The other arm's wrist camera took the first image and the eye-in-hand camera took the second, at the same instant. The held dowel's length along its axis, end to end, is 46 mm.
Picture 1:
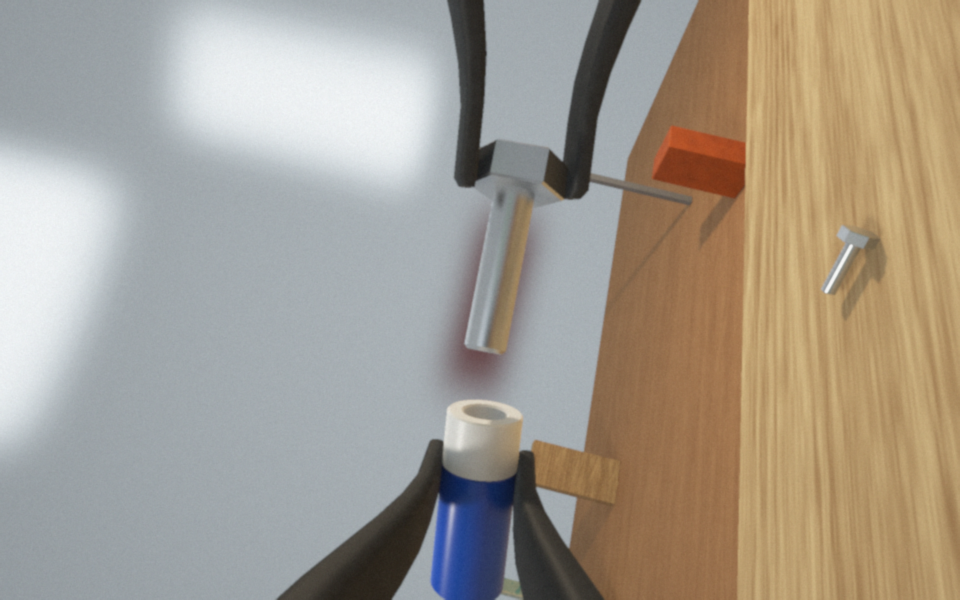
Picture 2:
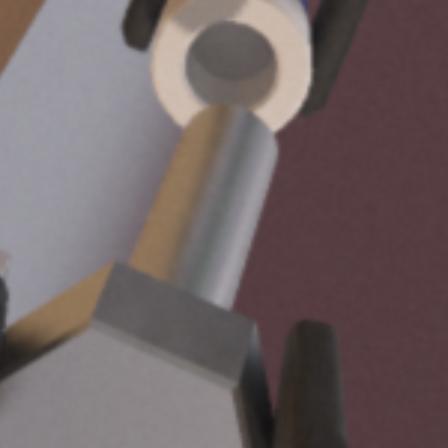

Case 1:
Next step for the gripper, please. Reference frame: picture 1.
Swing the held dowel's rear end 5 deg left and 14 deg toward the camera, pivoting on its tip. Shift the held dowel 2 mm right and 4 mm toward the camera. Then guide it straight in.
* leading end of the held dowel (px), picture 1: [484, 351]
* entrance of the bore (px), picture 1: [485, 411]
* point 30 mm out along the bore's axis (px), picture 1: [499, 278]
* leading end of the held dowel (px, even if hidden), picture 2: [230, 143]
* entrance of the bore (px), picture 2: [230, 67]
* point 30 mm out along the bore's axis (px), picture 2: [221, 165]
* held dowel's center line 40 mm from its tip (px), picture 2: [137, 403]
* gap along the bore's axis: 13 mm
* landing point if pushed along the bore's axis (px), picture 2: [234, 103]
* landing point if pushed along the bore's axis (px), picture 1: [478, 405]
